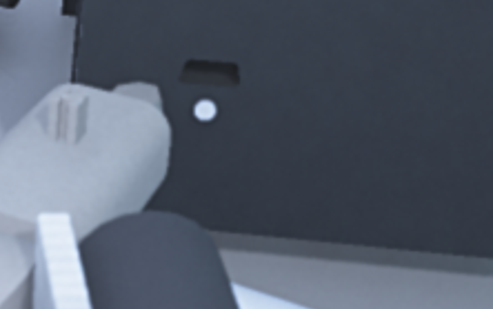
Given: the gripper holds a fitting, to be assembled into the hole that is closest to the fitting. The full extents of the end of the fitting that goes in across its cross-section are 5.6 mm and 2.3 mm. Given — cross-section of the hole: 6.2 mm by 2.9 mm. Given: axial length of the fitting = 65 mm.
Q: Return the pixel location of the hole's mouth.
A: (210, 73)
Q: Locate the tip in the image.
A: (147, 88)
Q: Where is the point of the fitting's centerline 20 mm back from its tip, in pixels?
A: (70, 176)
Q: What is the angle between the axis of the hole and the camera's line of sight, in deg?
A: 28°
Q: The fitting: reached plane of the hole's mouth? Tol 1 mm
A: yes
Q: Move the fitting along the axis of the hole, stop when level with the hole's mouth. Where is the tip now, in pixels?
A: (147, 85)
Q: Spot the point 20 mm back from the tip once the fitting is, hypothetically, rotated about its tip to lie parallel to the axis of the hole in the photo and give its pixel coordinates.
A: (148, 191)
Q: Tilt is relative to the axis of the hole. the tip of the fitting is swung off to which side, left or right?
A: right
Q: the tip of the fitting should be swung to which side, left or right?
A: left
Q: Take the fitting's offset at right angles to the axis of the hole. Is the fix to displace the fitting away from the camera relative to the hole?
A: No
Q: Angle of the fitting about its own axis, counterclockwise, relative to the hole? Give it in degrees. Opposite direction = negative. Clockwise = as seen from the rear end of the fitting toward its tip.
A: 1
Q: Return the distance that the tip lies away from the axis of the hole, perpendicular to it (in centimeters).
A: 0.65 cm
